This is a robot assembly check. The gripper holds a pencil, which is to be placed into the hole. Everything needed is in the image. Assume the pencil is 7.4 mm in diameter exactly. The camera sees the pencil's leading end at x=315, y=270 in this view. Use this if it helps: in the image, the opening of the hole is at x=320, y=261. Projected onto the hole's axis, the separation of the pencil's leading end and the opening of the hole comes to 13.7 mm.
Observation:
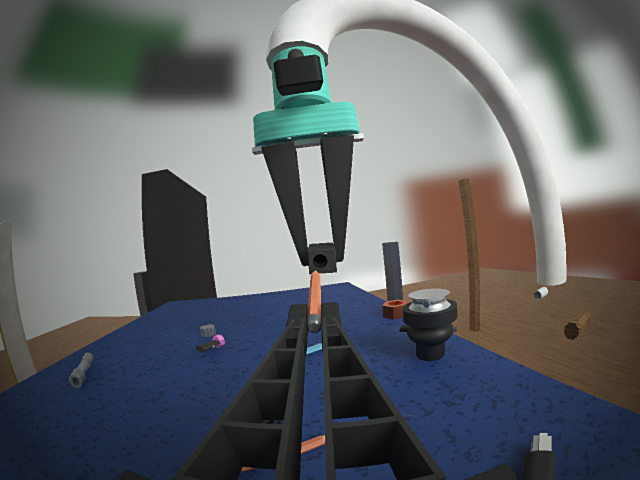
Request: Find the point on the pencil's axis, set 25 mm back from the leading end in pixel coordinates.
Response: x=315, y=282
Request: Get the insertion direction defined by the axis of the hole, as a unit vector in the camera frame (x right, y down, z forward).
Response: [0.00, -0.09, 1.00]
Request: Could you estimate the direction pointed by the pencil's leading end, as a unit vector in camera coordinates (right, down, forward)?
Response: [-0.01, -0.20, 0.98]
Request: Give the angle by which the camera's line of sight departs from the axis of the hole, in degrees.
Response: 10
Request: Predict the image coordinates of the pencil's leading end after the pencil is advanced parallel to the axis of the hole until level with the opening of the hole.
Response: x=315, y=267
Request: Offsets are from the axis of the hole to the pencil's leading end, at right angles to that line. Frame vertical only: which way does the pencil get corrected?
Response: Toward the top
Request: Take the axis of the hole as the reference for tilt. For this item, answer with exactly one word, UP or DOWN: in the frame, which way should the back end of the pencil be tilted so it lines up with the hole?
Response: UP
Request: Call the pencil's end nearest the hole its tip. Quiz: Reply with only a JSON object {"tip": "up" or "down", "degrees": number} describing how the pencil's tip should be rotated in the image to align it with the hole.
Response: {"tip": "down", "degrees": 6}
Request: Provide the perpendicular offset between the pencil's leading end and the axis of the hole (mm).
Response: 6.3
